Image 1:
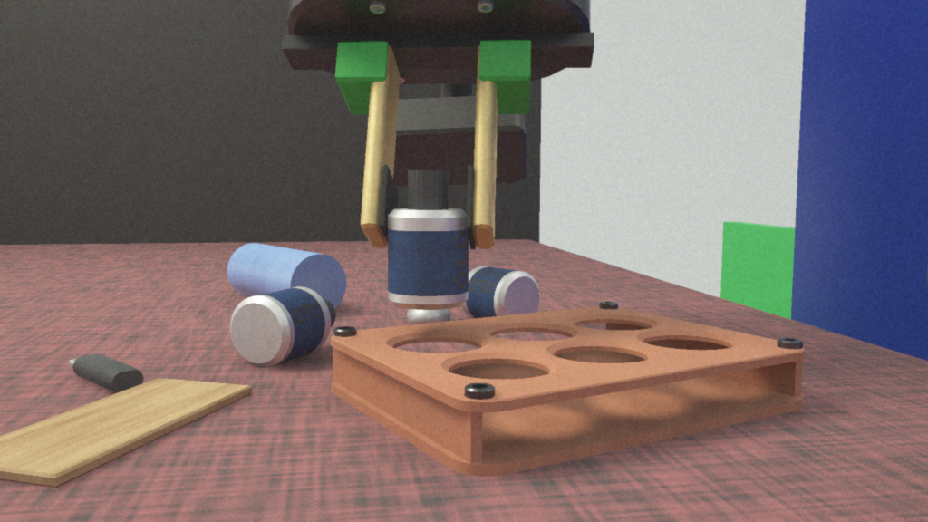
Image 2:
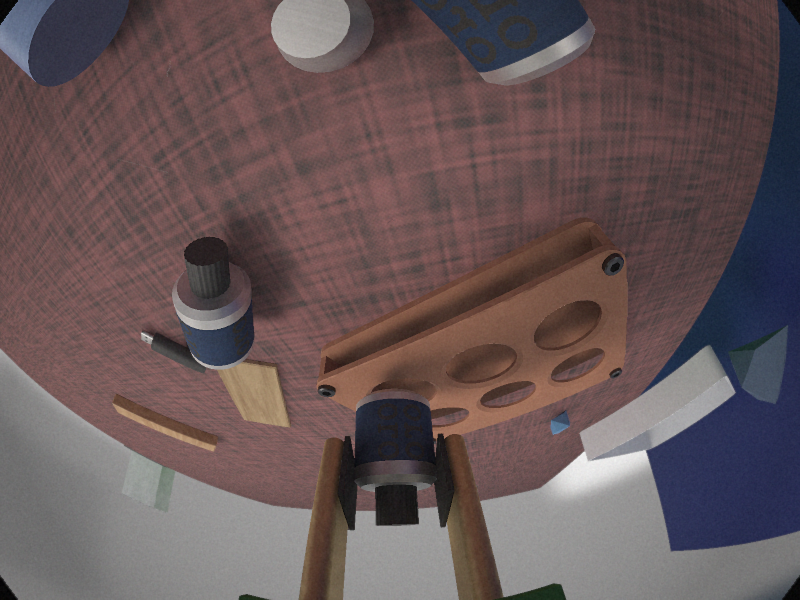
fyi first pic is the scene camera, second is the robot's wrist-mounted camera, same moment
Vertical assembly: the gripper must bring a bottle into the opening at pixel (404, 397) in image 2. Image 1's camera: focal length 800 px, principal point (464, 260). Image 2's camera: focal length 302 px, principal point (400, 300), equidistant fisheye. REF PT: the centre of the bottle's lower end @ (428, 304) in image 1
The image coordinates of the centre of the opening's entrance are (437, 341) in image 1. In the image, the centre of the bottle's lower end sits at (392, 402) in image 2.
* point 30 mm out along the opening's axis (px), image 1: (437, 241)
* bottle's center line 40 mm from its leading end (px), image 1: (428, 176)
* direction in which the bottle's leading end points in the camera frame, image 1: [0.00, 0.99, 0.10]
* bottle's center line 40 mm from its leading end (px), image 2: (397, 519)
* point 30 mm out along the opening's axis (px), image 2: (407, 470)
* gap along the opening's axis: 8.9 mm
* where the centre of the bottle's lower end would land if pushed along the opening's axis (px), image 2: (392, 380)
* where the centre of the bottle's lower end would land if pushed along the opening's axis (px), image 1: (428, 332)
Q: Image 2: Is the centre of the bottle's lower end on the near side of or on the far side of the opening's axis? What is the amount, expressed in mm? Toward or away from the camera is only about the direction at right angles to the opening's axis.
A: near side, 14.3 mm
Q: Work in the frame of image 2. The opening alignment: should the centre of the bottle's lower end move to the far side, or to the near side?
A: far side
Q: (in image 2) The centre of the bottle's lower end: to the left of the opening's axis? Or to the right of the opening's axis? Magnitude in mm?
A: left, 4.2 mm
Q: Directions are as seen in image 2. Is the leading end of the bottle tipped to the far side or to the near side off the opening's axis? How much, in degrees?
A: 0°
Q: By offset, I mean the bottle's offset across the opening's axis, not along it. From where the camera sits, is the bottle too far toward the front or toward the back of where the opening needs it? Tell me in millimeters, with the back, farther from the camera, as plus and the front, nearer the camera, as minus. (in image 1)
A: +14.6 mm
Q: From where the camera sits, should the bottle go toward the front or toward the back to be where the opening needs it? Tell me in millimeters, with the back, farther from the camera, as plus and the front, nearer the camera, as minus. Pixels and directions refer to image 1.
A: -14.6 mm
